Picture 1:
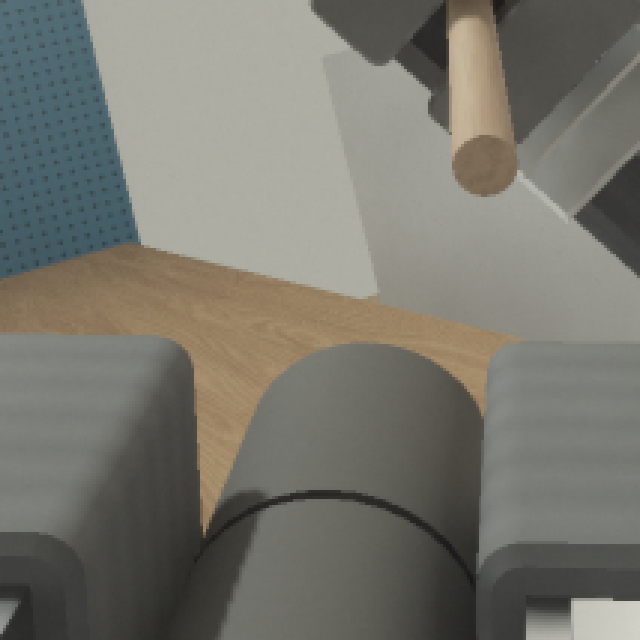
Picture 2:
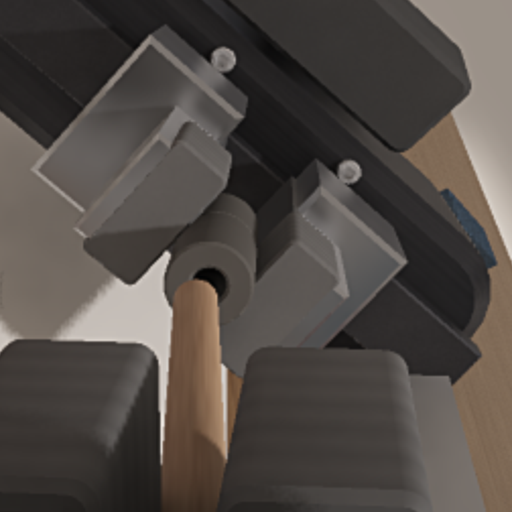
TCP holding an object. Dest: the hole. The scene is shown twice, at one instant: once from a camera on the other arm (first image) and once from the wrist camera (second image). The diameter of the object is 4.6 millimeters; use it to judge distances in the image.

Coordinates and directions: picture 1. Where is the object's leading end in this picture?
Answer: [485, 166]

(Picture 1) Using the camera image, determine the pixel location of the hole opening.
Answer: [370, 451]

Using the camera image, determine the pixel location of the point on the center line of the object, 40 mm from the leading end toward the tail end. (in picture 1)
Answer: [470, 10]

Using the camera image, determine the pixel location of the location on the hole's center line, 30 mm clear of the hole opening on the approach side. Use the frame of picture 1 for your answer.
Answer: [417, 229]

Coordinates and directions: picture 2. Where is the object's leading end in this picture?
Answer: [195, 300]

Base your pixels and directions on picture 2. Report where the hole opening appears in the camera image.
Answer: [208, 285]

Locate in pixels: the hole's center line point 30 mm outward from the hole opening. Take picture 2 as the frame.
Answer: [184, 402]

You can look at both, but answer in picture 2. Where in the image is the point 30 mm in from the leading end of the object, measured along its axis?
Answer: [193, 471]

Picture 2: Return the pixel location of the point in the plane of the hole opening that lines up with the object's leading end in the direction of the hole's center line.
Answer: [213, 225]

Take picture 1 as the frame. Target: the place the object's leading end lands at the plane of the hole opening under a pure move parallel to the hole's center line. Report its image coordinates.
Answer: [472, 327]

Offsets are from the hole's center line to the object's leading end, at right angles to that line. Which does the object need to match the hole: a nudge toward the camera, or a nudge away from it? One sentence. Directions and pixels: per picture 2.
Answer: It needs a nudge away from the camera.

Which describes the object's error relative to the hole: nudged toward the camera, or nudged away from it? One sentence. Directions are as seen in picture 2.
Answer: It's nudged toward the camera.

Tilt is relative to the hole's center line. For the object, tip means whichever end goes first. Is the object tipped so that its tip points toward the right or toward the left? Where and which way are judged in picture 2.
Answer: Its tip points toward the left.

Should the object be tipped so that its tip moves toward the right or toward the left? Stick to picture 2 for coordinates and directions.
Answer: Its tip should move toward the right.

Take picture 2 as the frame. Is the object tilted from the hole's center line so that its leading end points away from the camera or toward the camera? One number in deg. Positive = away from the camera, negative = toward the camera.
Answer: 1

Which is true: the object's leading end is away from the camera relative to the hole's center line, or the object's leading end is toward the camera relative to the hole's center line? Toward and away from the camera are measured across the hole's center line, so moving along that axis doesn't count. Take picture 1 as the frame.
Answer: Toward
